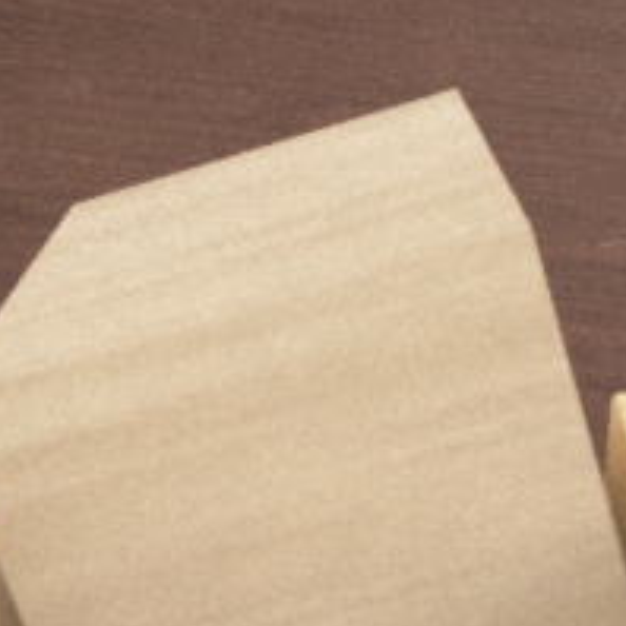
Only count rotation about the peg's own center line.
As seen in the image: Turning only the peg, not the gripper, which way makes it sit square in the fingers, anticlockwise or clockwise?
Clockwise
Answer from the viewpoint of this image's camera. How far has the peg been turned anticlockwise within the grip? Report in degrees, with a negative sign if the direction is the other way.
+17
